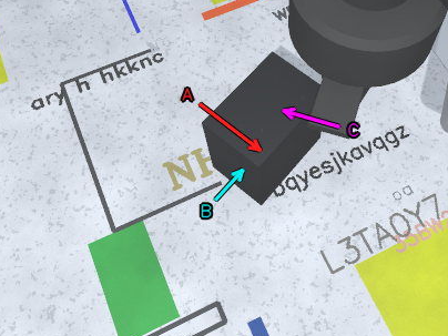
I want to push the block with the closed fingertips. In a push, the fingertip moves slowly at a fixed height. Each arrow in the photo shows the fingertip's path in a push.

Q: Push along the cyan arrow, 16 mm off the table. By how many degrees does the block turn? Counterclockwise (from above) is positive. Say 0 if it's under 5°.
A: 0
